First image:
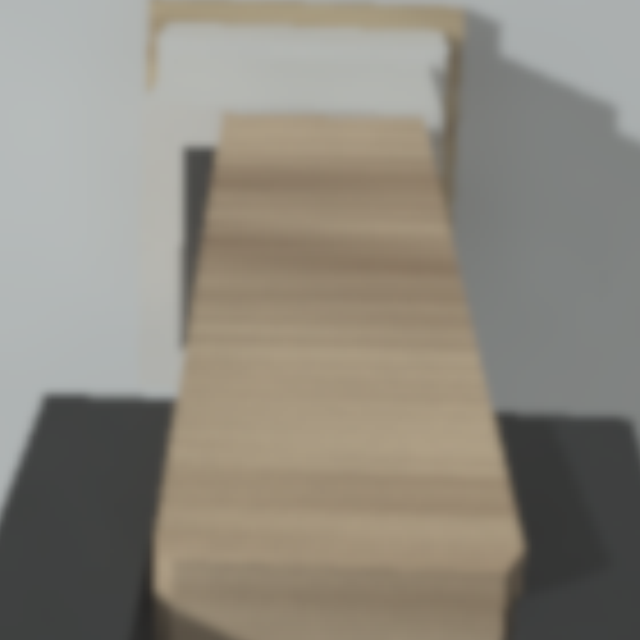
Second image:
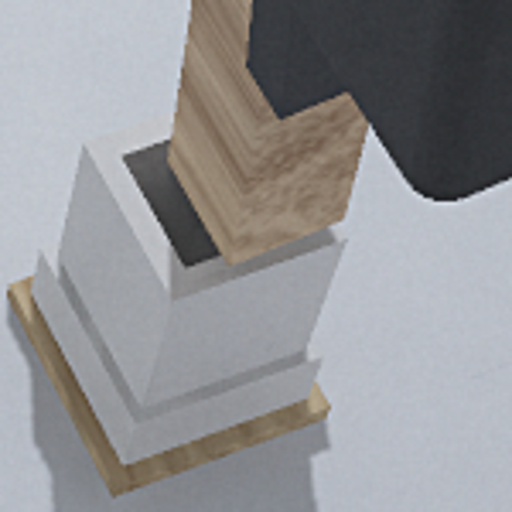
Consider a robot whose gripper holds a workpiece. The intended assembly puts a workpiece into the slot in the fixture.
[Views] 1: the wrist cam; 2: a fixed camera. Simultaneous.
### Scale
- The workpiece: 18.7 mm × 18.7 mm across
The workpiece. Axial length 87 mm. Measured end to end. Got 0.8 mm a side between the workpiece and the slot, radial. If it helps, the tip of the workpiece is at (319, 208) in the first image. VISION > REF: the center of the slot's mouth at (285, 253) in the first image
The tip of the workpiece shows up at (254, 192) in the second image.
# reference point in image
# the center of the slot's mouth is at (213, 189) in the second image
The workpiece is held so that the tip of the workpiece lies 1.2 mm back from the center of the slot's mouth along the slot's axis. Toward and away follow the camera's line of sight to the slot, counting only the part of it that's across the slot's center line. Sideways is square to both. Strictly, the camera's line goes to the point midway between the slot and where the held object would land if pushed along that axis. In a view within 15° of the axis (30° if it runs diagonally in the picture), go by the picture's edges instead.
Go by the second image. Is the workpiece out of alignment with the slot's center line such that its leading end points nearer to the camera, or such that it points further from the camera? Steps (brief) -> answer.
Leading end at (254, 192)
20 mm back along its center line: (267, 128)
If it were straight, that would be at (277, 120)
The difference has a component of 10.0 px nearer to the camera
At about 5.9 px/mm, that's 10.0 / 5.9 = 1.7 mm
Its rear end leans asin(1.7 / 20) = 5° that way, so its leading end points further from the camera
=> Further
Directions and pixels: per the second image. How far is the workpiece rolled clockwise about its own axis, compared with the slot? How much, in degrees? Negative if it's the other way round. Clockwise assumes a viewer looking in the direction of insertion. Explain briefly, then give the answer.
Across its leading end, its midline runs from (202, 213) to (306, 171)
Matched to the slot, that would run from (202, 213) to (306, 172)
So it's rolled about 0°
=> 0
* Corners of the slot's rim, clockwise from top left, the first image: (183, 146), (396, 154), (385, 358), (179, 348)
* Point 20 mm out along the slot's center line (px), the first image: (277, 307)
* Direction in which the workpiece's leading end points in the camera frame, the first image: [0.06, -0.33, 0.94]
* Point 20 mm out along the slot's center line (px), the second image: (235, 117)
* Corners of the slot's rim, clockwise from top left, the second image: (120, 155), (241, 113), (308, 224), (184, 268)
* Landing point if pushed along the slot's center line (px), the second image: (253, 196)
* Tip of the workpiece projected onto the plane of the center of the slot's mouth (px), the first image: (319, 205)
